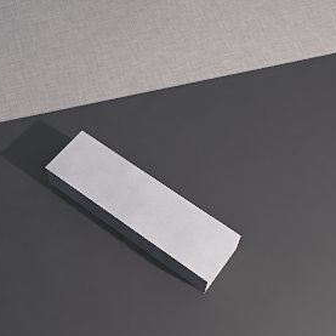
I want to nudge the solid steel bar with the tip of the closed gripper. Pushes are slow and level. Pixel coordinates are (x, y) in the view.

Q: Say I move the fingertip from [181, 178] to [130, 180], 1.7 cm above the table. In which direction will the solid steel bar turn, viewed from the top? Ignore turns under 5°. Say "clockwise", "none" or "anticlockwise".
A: anticlockwise
